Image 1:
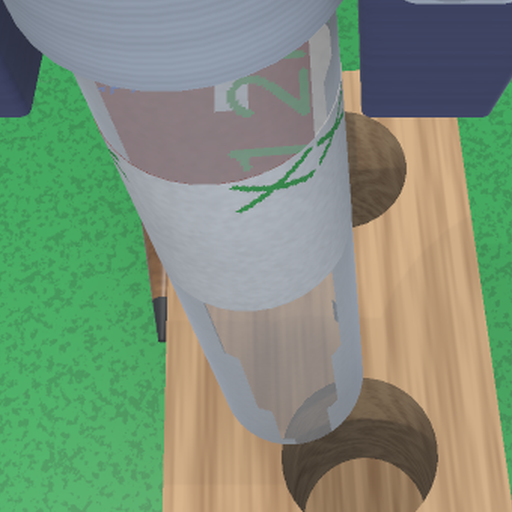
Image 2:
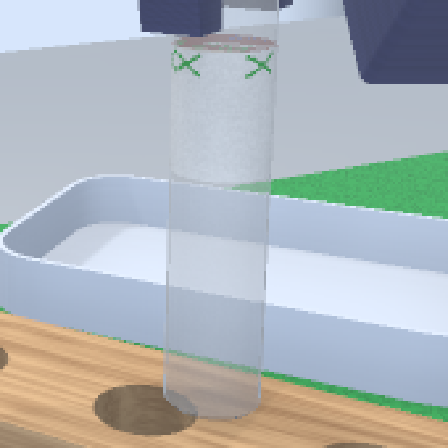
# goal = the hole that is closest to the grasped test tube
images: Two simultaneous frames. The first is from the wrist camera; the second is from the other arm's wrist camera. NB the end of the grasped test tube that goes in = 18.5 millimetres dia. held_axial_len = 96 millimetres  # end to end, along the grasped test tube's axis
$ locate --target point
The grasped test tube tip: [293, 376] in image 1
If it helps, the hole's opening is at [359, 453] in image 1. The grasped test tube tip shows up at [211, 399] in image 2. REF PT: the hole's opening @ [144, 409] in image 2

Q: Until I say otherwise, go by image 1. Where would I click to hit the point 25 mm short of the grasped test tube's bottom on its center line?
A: [275, 307]
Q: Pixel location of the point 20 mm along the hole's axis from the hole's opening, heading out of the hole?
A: [356, 408]
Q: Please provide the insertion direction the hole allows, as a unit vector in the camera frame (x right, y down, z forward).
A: [0.00, 0.51, 0.86]
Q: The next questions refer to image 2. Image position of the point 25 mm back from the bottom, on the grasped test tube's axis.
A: [215, 281]
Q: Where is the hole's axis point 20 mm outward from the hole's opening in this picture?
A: [147, 315]
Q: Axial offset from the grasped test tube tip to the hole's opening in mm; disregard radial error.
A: 1.4 mm
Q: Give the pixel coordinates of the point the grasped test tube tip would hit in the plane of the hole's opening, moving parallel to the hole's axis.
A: [210, 405]
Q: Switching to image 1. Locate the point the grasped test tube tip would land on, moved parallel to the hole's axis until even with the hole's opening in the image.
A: [294, 380]
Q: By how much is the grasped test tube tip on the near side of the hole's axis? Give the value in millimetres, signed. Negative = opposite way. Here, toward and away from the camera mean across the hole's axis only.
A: -11.3
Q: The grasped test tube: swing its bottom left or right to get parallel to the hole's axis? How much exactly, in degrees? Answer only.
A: 0 deg
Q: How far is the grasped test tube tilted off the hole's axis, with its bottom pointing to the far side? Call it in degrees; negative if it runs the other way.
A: 0
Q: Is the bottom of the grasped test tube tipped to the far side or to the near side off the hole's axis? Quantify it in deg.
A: 0 deg
